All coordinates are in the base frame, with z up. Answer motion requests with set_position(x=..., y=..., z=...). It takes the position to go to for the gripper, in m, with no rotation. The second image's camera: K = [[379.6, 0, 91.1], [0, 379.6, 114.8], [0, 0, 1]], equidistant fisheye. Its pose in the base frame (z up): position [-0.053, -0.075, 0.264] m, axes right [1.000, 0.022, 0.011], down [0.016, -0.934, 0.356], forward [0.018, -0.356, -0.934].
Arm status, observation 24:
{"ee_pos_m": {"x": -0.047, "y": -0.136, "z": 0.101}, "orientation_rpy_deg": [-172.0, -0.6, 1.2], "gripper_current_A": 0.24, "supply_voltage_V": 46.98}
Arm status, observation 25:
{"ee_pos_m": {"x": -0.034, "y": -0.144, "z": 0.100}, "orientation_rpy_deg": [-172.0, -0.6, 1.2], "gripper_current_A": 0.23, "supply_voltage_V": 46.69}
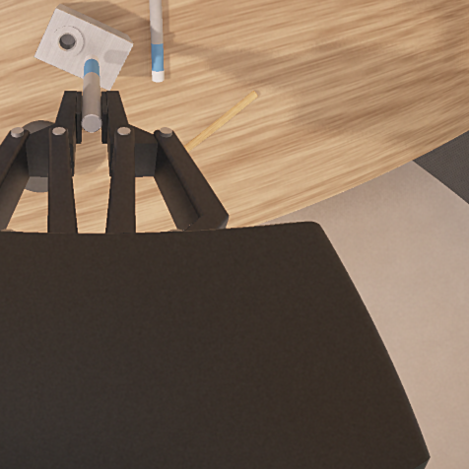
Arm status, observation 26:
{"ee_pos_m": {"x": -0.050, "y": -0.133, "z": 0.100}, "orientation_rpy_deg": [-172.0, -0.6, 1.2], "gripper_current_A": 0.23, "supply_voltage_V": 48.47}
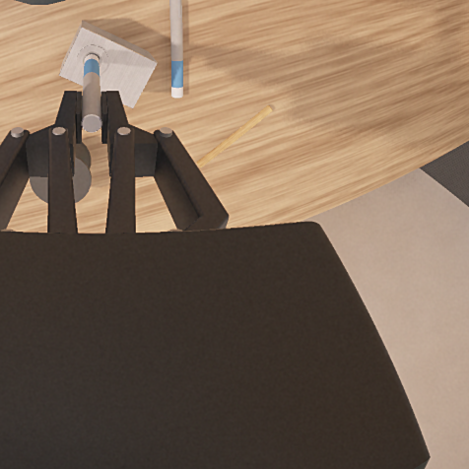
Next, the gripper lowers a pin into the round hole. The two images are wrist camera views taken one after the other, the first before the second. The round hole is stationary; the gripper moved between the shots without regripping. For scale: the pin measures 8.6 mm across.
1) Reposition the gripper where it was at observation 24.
set_position(x=-0.047, y=-0.136, z=0.101)

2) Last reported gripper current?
0.23 A
